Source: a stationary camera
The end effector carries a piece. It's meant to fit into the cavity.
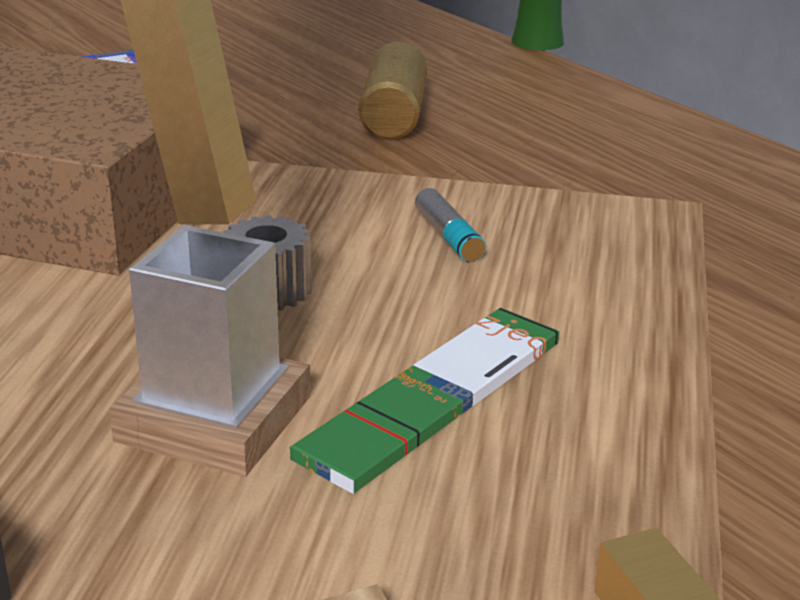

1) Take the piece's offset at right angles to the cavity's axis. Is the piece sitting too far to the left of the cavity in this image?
No
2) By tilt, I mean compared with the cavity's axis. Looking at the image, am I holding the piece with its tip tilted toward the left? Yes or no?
No
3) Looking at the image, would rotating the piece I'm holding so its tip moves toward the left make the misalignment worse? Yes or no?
No
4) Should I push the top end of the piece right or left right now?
Right
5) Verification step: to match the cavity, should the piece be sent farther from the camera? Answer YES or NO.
NO
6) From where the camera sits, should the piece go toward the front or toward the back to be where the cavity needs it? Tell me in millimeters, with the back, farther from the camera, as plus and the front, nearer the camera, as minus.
-2 mm
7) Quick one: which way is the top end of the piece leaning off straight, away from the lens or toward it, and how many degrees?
Away from the lens, 6°
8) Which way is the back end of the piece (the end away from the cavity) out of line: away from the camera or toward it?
Away from the camera
